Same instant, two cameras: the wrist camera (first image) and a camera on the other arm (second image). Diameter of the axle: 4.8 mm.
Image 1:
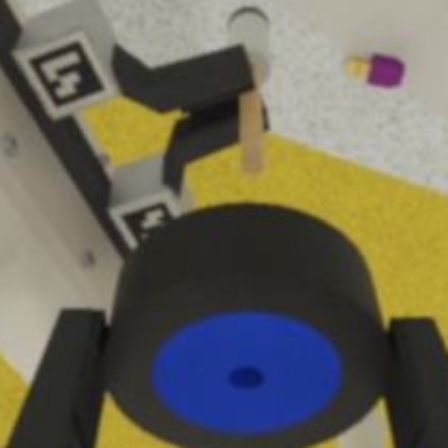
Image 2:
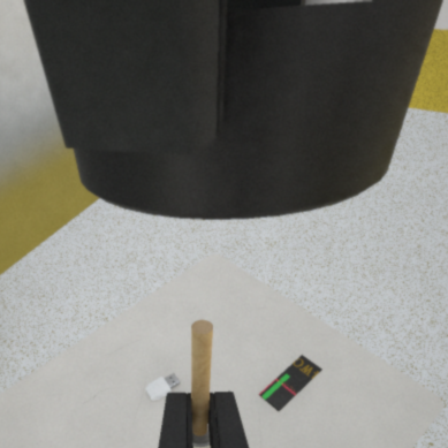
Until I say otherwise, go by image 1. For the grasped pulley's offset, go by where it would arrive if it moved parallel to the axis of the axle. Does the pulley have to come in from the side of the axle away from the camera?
Yes

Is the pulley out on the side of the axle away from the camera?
Yes

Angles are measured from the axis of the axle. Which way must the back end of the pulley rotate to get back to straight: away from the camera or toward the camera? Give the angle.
Away from the camera, 1.9°

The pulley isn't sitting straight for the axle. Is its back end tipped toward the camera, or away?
Toward

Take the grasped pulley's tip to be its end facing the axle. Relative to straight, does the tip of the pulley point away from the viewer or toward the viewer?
away

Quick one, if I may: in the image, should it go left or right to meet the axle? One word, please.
right

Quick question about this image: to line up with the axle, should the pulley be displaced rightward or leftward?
It should be displaced rightward.
